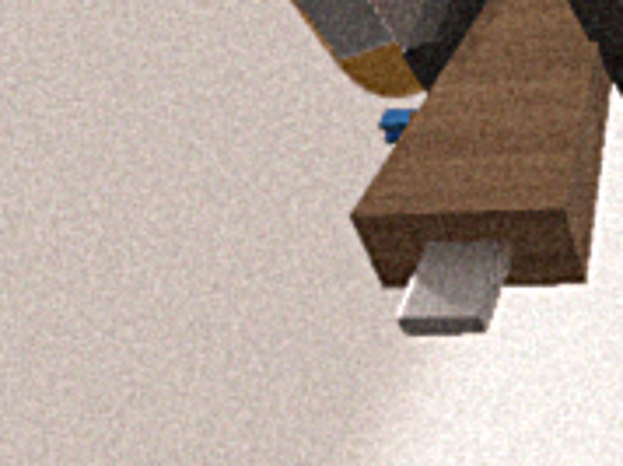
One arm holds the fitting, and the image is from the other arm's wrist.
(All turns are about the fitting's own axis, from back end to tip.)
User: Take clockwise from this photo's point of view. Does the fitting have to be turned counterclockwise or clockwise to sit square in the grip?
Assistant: counterclockwise
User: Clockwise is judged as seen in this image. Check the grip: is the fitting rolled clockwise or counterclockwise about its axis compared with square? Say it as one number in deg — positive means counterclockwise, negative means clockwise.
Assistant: -15
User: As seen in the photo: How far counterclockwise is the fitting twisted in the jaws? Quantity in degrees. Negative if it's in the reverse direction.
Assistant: -15
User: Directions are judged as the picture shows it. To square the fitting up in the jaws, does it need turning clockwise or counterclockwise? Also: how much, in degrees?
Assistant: counterclockwise, 15 degrees
